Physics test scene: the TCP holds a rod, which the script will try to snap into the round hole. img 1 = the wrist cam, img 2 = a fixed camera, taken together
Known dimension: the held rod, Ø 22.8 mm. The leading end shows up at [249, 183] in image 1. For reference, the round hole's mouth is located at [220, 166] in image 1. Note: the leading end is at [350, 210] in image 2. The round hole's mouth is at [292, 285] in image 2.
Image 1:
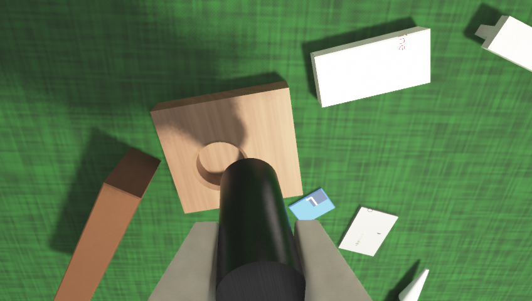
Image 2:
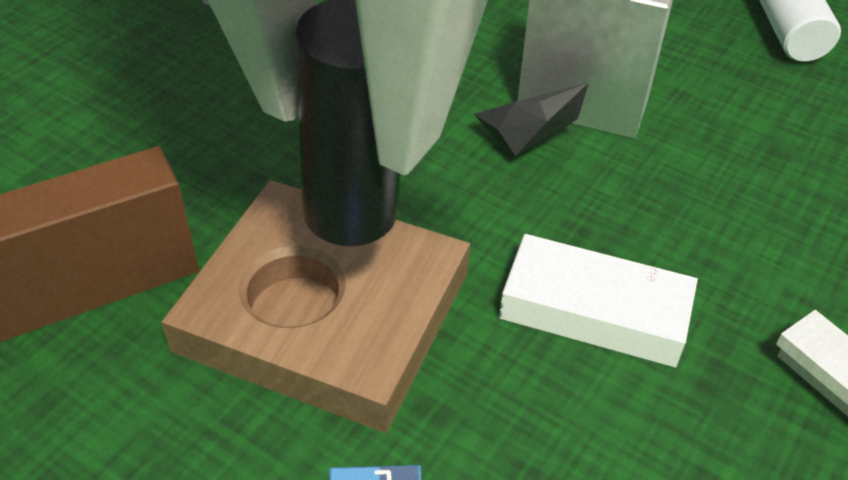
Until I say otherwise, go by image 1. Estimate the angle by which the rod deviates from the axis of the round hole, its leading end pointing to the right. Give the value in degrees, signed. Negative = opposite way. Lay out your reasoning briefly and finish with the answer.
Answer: Leading end at [249, 183]
50 mm back along its center line: [260, 286]
If it were straight, that would be at [248, 287]
The difference has a component of 12.0 px to the right
At about 3.91 px/mm, that's 12.0 / 3.91 = 3.1 mm
Its tail end leans asin(3.1 / 50) = 4° that way, so its leading end points to the left
Answer: -4
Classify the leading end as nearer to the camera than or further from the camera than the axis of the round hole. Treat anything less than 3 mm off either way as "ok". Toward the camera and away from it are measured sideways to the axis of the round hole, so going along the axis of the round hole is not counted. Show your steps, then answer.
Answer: Image 1: leading end at [249, 183], round hole at [220, 166]
Image 2: leading end at [350, 210], round hole at [292, 285]
Let g be the gap along the axis, d the offset away from image 1's camera, and s the offset to the right in image 1
s ≈ 13.1 mm
In image 1 it looks 4.8 mm out along the axis: 0.49 g + 0.87 d - 0.07 s = 4.8
In image 2 it looks 16.1 mm out along the axis: 0.64 g - 0.49 d - 0.59 s = 16.1
Solving: g = 29.5 mm, d = -10.1 mm
Answer: Nearer
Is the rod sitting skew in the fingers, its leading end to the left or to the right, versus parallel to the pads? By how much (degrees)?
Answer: 4° left
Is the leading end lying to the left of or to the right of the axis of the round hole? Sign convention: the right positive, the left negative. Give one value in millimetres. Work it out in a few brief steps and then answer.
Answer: Leading end at [249, 183], round hole at [220, 166]
Gap along the axis ≈ 29.5 mm
Pushed straight in, it lands at [249, 151]
Its miss has a component of 27.2 px to the right
Scale that way ≈ 2.08 px/mm
Offset = 27.2 / 2.08 = 13.1 mm
Answer: 13.1
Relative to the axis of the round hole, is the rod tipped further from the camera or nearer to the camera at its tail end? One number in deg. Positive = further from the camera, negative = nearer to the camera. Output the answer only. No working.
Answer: 0
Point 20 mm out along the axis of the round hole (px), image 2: [285, 234]
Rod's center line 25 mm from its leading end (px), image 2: [351, 133]
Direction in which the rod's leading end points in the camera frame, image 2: [-0.07, 0.65, 0.76]
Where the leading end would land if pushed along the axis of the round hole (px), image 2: [354, 288]
